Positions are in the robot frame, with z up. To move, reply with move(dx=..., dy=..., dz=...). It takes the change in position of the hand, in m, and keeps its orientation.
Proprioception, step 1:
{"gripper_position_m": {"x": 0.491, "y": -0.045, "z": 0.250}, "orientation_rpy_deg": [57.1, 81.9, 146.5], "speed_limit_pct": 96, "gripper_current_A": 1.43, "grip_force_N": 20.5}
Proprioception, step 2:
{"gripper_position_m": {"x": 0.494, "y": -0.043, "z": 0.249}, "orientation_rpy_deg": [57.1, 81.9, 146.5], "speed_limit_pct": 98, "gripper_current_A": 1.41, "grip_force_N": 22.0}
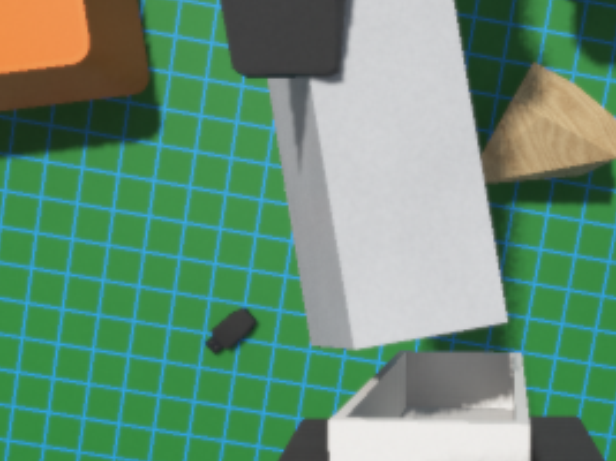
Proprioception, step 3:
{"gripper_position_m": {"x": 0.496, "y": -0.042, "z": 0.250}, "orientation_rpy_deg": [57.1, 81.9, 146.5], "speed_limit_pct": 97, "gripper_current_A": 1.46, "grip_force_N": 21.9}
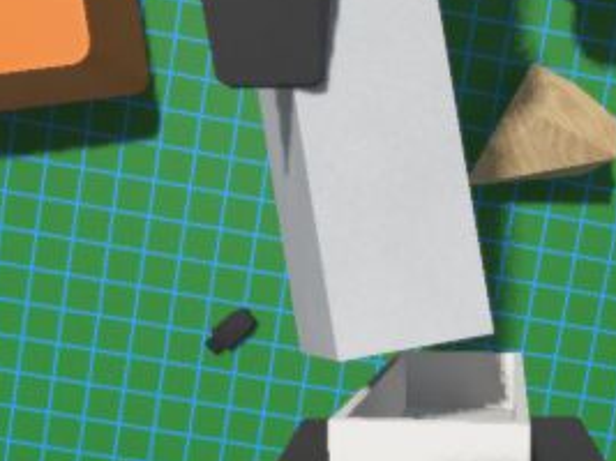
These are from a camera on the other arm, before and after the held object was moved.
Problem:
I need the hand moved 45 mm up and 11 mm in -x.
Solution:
move(dx=-0.011, dy=0.000, dz=0.045)
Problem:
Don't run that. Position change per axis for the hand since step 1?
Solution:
{"x": 0.005, "y": 0.003, "z": 0.000}
